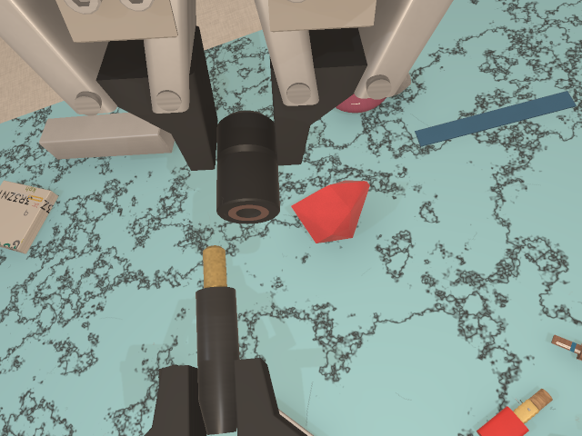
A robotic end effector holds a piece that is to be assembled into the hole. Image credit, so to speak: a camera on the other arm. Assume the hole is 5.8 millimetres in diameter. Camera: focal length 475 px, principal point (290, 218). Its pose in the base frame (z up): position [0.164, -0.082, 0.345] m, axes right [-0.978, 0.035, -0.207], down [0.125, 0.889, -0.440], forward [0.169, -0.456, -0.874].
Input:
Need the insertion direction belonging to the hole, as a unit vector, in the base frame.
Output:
[0.00, -1.00, 0.09]
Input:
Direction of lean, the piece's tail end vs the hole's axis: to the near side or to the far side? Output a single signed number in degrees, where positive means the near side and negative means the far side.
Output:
1
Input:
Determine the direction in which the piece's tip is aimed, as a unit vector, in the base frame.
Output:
[0.05, -0.99, 0.10]
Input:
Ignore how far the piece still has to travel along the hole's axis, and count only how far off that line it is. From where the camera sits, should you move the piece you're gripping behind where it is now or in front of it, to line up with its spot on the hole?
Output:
In front
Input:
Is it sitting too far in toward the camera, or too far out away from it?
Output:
Too far out away from it
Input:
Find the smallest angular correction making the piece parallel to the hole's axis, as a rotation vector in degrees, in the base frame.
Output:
[0, 0, -3]
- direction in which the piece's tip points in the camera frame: [-0.10, -0.92, 0.38]
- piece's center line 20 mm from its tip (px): (217, 329)
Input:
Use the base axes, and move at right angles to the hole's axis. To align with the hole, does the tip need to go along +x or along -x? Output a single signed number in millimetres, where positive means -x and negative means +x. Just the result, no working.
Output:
12
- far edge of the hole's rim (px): (248, 217)
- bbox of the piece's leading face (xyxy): [206, 245, 221, 250]
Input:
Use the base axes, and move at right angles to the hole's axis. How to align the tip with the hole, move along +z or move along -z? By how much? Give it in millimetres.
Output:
9 mm +z
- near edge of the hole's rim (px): (249, 208)
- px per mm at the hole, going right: 4.4
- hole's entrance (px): (248, 213)
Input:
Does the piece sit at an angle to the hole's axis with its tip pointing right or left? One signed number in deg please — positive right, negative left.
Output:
-3
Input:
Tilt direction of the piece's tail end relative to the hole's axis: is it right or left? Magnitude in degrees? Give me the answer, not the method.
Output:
3° right
